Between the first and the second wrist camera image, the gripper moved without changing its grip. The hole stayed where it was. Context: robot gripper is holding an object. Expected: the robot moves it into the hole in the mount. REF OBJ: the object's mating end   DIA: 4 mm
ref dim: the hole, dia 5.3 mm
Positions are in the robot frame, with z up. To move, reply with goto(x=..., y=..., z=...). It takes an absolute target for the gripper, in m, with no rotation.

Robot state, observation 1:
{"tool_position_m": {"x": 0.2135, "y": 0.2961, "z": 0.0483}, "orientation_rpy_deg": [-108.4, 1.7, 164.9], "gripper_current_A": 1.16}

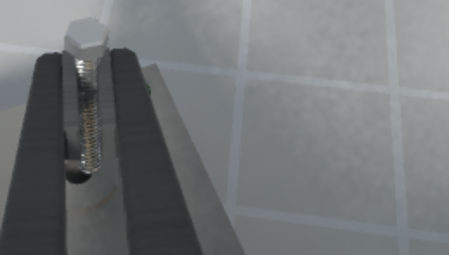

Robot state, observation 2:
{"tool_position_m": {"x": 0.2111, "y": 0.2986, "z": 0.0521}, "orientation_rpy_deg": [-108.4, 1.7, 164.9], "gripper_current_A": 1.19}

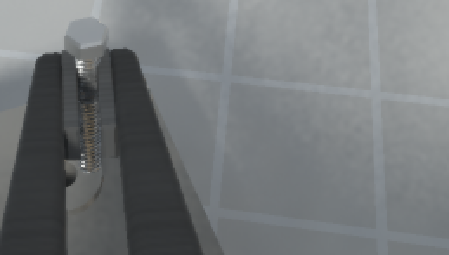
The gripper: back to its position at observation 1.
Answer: goto(x=0.2135, y=0.2961, z=0.0483)
